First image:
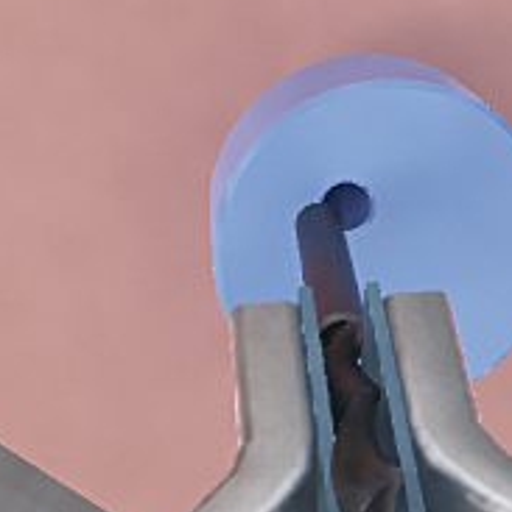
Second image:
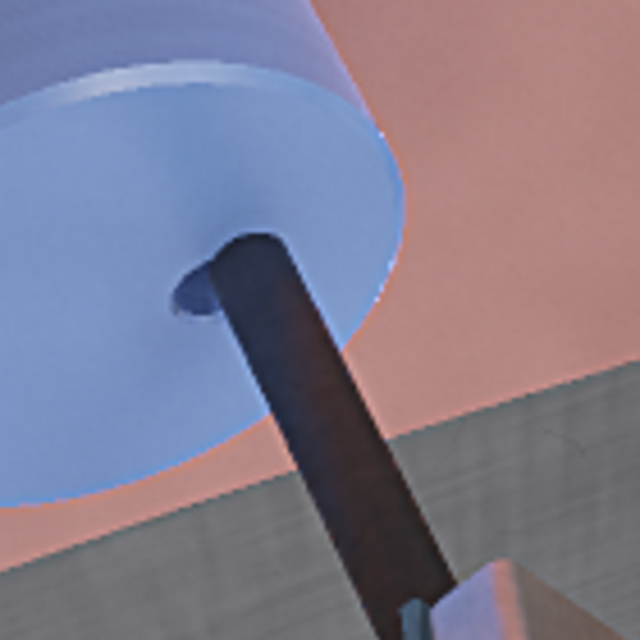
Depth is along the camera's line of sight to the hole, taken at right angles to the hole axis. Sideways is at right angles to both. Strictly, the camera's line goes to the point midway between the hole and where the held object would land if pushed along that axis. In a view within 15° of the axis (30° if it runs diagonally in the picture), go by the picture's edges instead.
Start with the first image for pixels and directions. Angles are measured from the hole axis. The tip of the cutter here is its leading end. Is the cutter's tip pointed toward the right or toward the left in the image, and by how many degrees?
Toward the right, 3°
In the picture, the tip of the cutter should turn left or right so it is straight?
left
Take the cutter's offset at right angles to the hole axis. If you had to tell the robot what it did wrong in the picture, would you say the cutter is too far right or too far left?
I'd say it's too far left.
